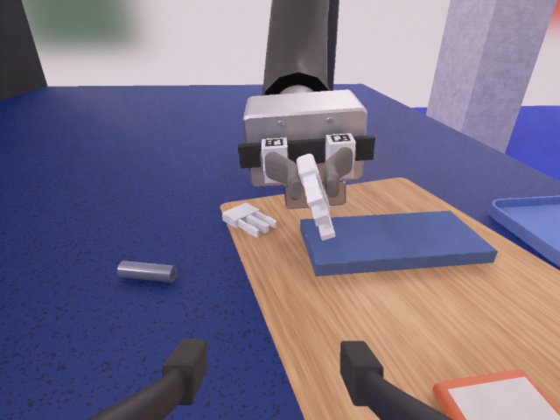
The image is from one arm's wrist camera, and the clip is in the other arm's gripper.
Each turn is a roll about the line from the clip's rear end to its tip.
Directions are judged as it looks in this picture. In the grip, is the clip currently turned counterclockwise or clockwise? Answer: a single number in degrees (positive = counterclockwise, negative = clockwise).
17

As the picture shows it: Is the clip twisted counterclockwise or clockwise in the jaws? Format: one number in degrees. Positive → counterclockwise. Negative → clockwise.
17

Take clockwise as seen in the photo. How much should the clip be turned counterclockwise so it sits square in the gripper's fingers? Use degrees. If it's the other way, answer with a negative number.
-17
